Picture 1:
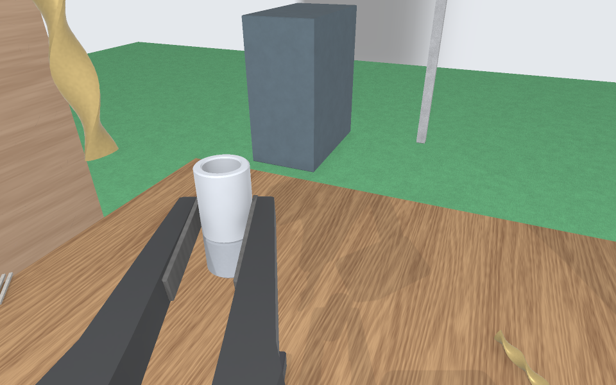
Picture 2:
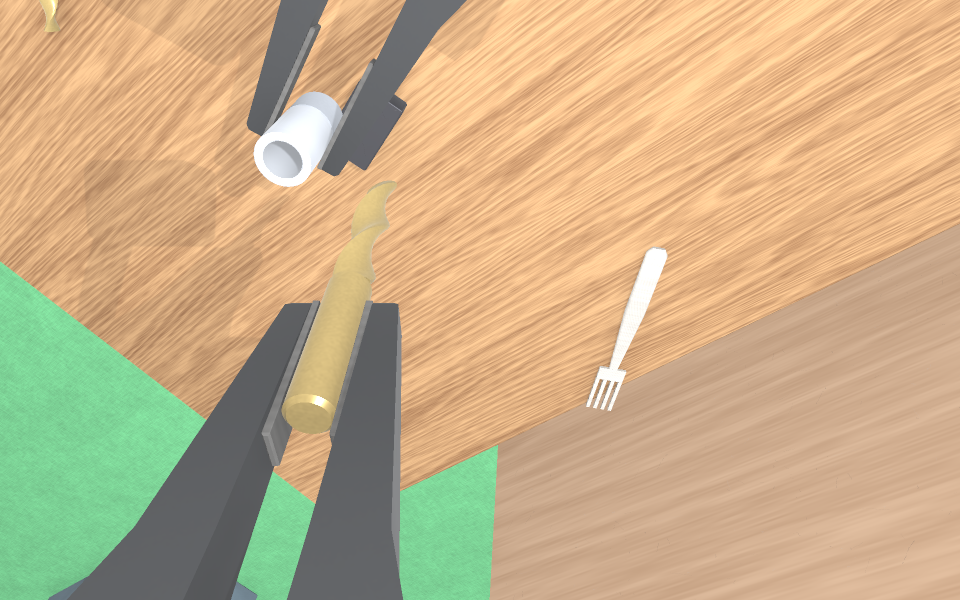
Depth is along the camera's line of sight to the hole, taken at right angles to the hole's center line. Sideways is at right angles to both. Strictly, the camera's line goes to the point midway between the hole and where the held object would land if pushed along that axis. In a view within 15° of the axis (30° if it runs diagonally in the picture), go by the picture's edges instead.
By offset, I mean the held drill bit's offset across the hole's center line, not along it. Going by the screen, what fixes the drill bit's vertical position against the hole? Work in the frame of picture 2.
Bring it higher

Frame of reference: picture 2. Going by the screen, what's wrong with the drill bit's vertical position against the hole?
It's low

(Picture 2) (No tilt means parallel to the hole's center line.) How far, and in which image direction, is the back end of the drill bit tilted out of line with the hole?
4° to the right

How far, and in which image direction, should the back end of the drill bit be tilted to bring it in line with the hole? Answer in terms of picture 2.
4° to the left

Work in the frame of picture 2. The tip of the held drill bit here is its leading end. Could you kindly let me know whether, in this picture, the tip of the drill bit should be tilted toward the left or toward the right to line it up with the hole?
The tip should be tilted toward the right.

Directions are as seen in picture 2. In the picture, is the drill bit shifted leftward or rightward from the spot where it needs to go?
It's shifted rightward.

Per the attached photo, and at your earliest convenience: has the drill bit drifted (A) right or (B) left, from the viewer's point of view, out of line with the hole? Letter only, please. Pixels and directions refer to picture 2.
A

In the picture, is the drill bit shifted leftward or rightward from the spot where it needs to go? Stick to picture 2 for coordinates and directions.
It's shifted rightward.
